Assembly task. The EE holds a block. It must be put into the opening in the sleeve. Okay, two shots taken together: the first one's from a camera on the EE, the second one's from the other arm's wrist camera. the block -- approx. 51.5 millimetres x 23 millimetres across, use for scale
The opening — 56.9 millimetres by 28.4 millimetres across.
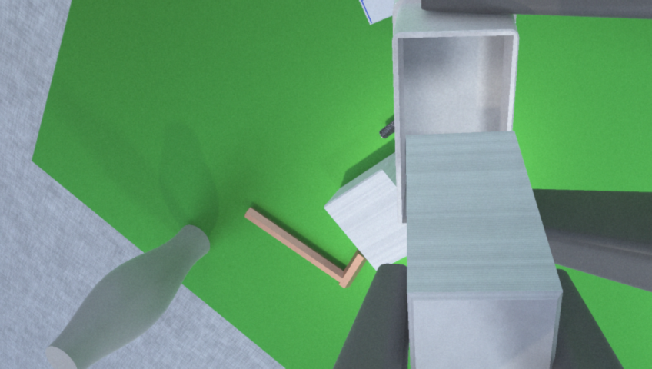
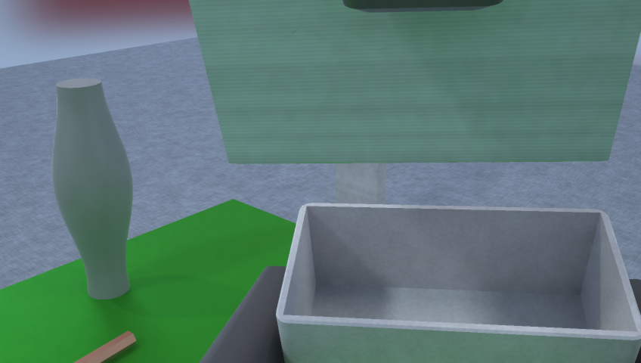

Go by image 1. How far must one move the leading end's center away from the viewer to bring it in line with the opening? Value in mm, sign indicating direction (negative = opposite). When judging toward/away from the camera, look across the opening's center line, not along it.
-7.3

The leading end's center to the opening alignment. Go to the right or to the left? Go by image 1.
Left

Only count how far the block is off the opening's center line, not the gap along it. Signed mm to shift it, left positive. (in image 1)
0.8 mm

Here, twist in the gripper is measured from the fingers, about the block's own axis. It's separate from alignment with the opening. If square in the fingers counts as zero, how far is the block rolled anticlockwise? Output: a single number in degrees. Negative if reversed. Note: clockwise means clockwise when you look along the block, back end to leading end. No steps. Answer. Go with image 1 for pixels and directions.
1
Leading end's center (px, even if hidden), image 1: [458, 227]
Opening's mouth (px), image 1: [452, 138]
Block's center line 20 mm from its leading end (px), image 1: [464, 283]
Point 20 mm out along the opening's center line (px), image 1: [453, 176]
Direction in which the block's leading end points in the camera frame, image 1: [0.10, -0.54, 0.84]
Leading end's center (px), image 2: [411, 117]
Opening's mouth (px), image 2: [450, 260]
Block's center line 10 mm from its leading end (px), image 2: [410, 60]
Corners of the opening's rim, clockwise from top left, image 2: [306, 205], [600, 212], [637, 331], [283, 314]
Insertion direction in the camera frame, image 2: [0.08, 0.78, 0.62]
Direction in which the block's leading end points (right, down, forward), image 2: [0.10, 0.75, 0.66]
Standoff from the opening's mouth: 31.4 mm
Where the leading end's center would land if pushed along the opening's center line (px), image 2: [409, 263]
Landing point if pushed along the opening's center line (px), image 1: [456, 161]
